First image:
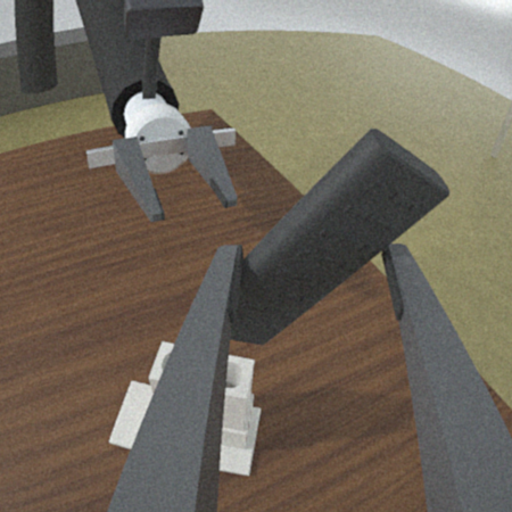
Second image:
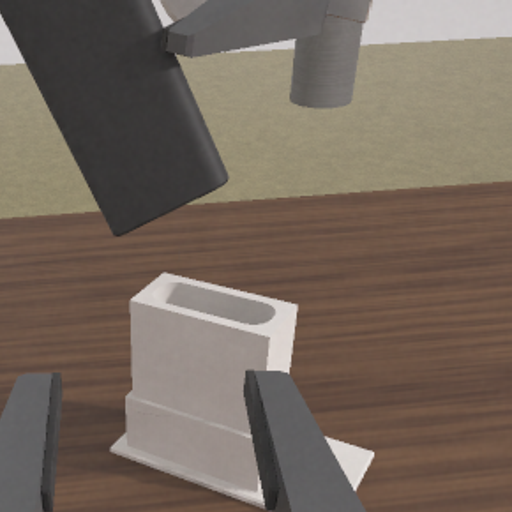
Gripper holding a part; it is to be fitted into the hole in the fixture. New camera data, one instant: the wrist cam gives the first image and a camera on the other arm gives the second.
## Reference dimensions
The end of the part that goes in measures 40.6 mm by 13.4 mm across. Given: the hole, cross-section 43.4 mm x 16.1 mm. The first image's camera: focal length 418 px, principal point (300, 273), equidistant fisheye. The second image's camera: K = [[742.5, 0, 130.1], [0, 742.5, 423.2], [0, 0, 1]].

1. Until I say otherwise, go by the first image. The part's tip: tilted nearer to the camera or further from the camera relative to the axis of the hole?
further
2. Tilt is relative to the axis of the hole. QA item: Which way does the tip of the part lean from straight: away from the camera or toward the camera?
The tip leans 6° away from the camera.
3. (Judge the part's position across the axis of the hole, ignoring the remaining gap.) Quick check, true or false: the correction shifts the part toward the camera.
True
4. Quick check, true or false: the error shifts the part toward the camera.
False
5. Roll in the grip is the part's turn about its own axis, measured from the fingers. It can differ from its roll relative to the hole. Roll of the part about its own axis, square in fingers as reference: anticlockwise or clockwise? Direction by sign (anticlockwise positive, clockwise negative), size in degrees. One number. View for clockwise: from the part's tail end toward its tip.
+14
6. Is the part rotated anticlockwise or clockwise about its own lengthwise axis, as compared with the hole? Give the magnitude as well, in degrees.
anticlockwise, 22 degrees
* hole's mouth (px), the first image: (202, 369)
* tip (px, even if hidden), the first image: (230, 328)
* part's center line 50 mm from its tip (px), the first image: (296, 269)
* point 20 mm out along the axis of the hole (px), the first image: (200, 347)
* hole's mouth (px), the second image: (212, 302)
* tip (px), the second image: (171, 209)
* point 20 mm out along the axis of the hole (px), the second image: (215, 247)
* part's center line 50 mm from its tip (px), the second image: (96, 52)
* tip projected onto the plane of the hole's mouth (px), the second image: (170, 299)
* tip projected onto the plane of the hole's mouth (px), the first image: (229, 366)
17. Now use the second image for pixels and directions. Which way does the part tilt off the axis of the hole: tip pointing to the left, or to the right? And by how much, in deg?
right, 27 degrees
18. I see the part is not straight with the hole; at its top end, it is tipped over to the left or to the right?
It is tipped to the left.
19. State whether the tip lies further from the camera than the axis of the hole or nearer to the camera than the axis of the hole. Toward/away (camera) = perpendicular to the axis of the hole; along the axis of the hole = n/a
further
